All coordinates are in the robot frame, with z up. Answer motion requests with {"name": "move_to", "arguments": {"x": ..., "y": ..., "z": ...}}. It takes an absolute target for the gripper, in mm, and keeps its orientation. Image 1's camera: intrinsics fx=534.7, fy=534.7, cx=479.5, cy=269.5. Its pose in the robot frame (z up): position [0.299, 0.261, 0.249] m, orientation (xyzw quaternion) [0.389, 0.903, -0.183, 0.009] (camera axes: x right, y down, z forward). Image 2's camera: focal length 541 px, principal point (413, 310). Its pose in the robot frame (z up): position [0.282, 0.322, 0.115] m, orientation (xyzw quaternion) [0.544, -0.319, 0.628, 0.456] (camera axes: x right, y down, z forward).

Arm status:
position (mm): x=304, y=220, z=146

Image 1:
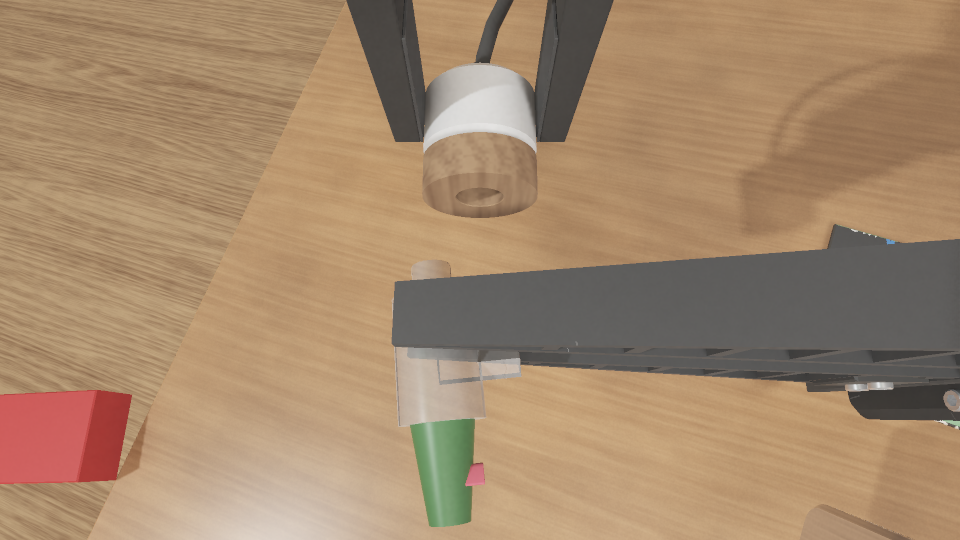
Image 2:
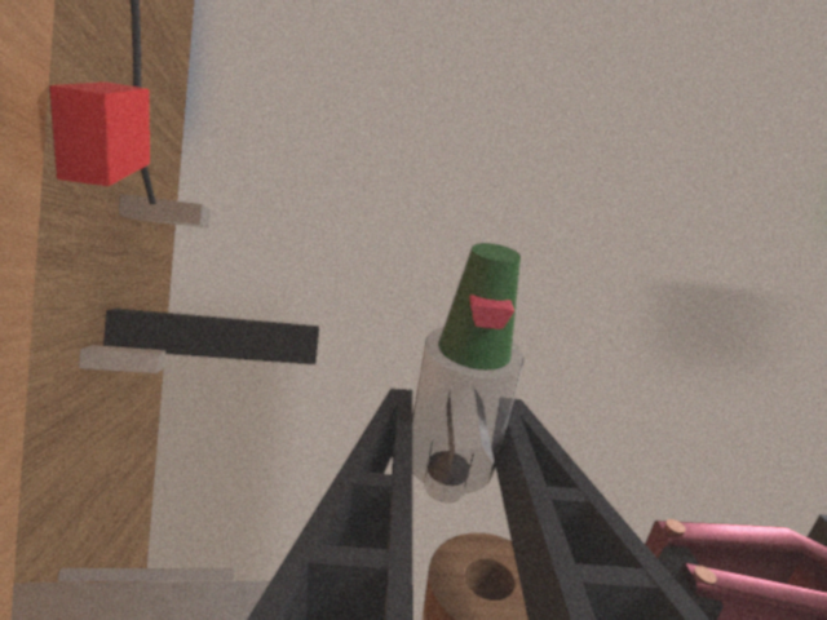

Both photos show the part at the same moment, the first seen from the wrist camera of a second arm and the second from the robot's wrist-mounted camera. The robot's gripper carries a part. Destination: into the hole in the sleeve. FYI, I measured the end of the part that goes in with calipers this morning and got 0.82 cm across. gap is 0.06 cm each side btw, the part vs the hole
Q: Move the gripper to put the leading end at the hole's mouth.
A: {"name": "move_to", "arguments": {"x": 288, "y": 221, "z": 154}}
